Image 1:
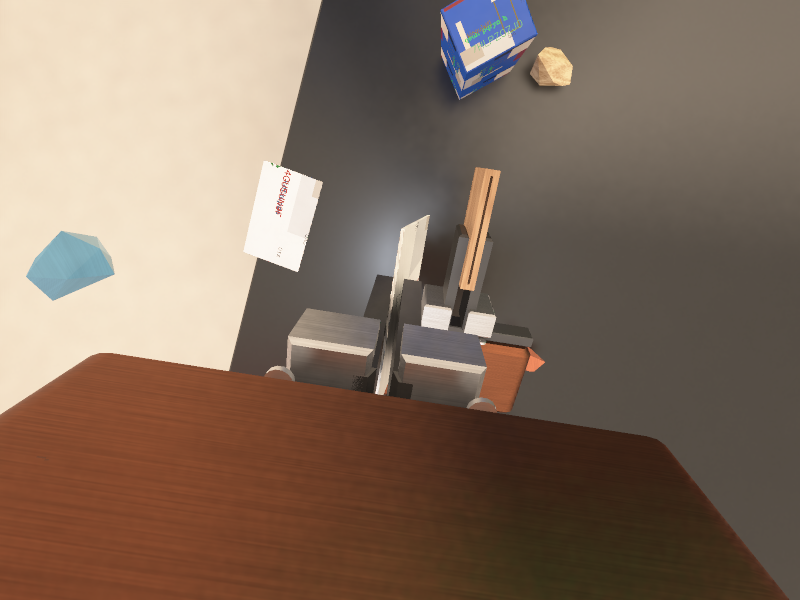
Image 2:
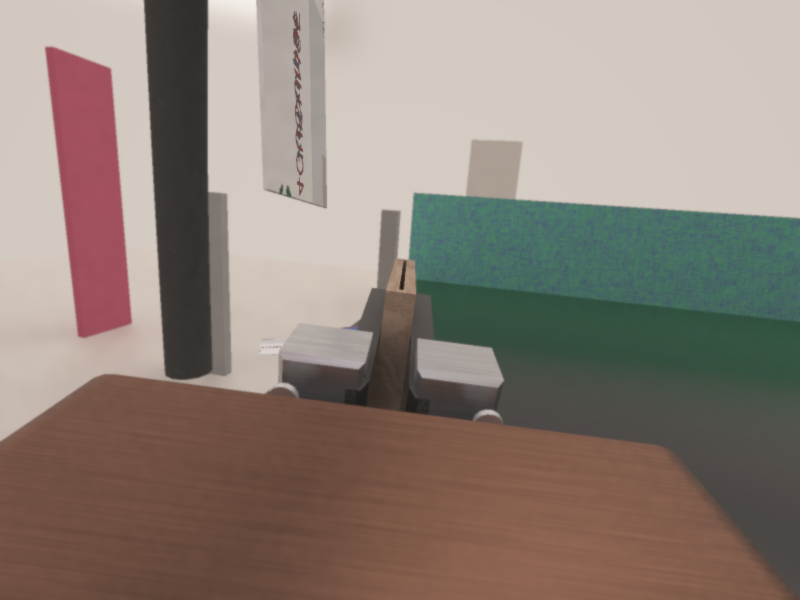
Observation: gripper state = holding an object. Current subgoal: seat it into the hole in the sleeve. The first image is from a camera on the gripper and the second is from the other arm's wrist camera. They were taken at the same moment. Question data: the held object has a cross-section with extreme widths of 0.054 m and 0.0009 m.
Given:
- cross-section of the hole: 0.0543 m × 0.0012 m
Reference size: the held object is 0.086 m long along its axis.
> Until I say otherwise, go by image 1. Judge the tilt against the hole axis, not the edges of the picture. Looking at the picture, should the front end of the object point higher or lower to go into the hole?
higher
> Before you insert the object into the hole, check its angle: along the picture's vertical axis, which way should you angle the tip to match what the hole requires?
Up
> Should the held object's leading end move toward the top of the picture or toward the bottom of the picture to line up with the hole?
Up
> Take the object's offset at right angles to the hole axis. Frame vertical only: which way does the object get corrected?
Toward the top
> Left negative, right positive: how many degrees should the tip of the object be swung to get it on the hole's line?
-6°
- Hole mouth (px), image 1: x=479, y=232
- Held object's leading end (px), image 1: x=418, y=272
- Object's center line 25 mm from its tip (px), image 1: x=412, y=283
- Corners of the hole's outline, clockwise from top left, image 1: x=490, y=178, x=492, y=178, x=469, y=282, x=467, y=282
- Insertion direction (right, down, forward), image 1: [0.04, -0.33, 0.94]
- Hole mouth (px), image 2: x=403, y=272
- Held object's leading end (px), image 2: x=303, y=201
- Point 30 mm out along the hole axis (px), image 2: x=416, y=171
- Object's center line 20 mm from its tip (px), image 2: x=301, y=117
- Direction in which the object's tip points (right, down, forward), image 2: [-0.01, 0.99, 0.16]
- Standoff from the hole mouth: 0.0177 m
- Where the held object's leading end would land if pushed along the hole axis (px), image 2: x=298, y=270
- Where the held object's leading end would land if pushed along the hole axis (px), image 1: x=418, y=263
